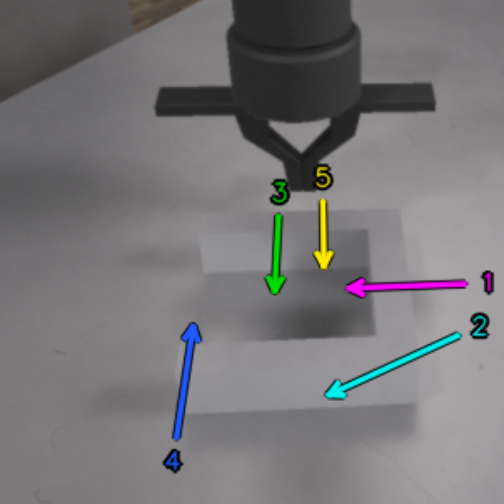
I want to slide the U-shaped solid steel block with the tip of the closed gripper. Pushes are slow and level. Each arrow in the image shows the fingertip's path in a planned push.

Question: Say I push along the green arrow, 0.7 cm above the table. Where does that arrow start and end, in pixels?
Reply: From [278, 216] to [274, 291]

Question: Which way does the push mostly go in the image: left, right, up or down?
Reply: down

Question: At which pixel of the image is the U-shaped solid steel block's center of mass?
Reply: [326, 300]

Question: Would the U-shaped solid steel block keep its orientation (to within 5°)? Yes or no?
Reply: No
